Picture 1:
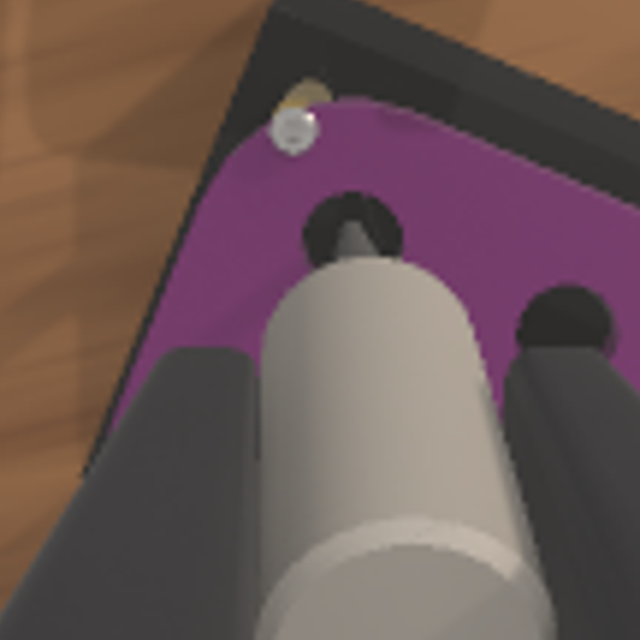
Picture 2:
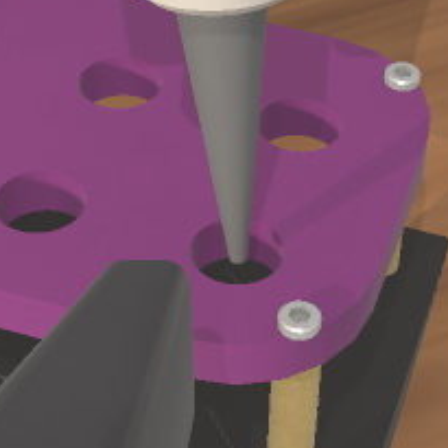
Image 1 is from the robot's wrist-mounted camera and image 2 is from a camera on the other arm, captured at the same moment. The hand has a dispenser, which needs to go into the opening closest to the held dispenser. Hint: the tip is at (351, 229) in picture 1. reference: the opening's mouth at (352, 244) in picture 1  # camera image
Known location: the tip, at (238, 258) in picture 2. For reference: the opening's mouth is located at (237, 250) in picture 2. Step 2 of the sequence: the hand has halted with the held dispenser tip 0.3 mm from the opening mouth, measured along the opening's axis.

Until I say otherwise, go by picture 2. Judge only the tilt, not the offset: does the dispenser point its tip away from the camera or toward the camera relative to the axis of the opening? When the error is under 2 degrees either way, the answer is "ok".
Toward
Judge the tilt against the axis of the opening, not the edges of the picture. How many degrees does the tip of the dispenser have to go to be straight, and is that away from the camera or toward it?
9°, away from the camera
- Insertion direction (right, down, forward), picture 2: [-0.07, 0.75, 0.66]
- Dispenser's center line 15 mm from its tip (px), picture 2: (230, 133)
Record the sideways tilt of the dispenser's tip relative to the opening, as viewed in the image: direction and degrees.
Right, 4°
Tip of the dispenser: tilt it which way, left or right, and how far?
4° to the left
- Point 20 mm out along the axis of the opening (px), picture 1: (347, 283)
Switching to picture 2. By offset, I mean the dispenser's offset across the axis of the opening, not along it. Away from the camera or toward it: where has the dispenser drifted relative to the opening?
Toward it
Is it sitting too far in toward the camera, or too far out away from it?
Too far in toward the camera
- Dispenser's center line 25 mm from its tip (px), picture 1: (364, 325)
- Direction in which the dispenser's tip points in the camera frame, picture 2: [0.02, 0.84, 0.54]
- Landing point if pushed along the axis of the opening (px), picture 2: (238, 260)
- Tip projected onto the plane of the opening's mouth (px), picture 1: (351, 228)
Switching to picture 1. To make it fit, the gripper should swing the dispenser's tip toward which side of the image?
Right
